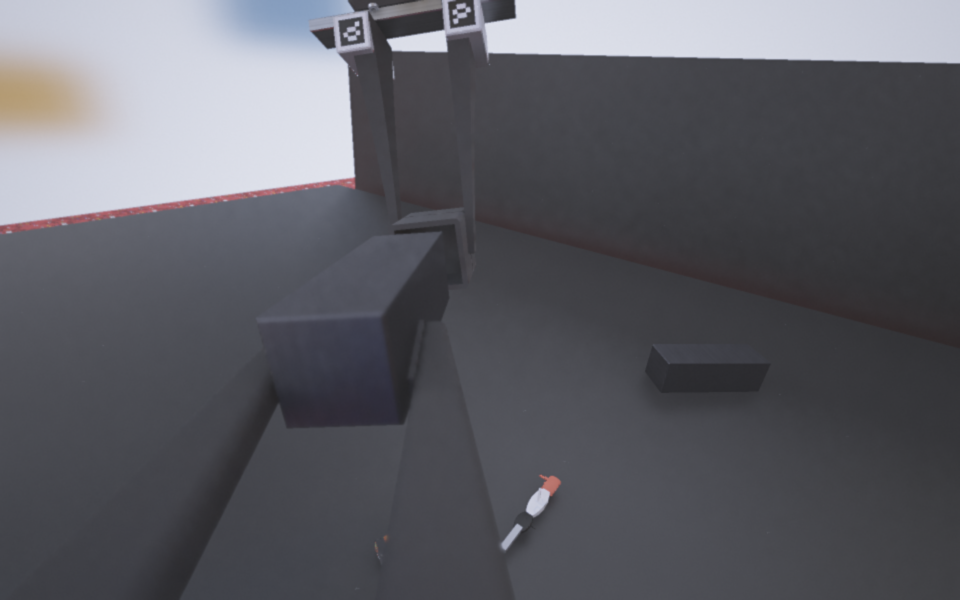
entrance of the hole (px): (428, 257)
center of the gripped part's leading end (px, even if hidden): (412, 267)
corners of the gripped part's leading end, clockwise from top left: (375, 237), (440, 233), (447, 295), (385, 299)
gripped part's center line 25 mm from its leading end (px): (398, 286)
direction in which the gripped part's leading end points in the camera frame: [0.06, -0.35, 0.94]
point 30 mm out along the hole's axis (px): (414, 275)
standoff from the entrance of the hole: 0.030 m
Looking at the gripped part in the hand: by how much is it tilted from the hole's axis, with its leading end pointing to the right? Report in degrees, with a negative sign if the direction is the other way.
-2.0
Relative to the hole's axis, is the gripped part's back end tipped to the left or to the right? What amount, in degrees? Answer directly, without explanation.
right, 2.0 deg
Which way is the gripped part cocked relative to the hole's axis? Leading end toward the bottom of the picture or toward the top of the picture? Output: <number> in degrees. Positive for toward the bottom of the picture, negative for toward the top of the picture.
-0.1
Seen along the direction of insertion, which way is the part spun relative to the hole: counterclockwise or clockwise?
It's spun clockwise.
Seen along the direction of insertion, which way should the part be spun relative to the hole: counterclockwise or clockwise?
It should be spun counterclockwise.
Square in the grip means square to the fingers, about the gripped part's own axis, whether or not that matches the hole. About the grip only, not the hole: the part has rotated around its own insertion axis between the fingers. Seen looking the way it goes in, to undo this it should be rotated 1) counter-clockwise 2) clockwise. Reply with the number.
2
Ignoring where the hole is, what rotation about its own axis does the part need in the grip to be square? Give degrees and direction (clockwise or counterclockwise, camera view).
4.5° clockwise
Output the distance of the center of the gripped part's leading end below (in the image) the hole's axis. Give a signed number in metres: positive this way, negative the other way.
-0.003
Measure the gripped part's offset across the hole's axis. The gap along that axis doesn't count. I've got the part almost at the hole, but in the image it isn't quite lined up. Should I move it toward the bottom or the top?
bottom
